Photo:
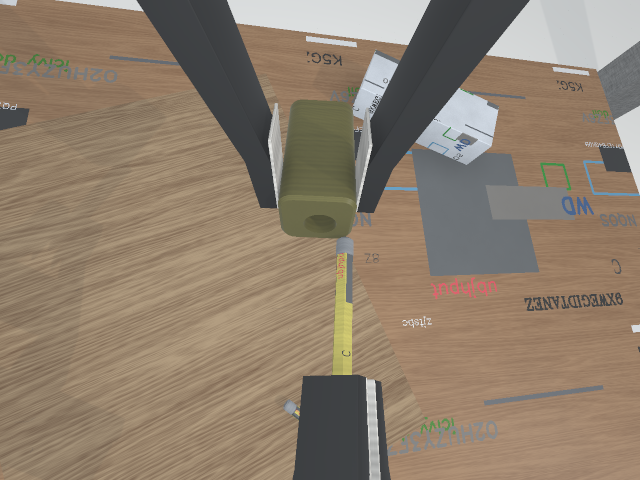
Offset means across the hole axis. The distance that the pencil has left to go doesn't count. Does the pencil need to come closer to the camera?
Yes.

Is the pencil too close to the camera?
No.

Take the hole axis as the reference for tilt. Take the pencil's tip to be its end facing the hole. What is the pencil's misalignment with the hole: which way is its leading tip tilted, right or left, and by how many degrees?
Right, 1.9 degrees

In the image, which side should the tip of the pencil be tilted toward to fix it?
Left

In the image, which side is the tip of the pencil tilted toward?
Right

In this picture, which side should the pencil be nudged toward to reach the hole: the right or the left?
It should be nudged toward the left.
